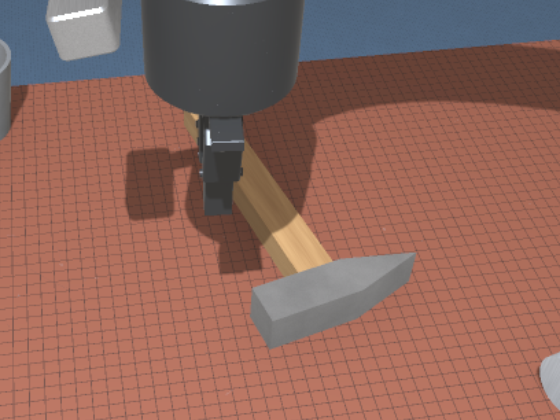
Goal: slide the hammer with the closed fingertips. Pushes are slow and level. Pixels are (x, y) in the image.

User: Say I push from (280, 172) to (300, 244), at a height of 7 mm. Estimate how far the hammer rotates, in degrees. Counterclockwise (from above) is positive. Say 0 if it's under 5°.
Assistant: 15
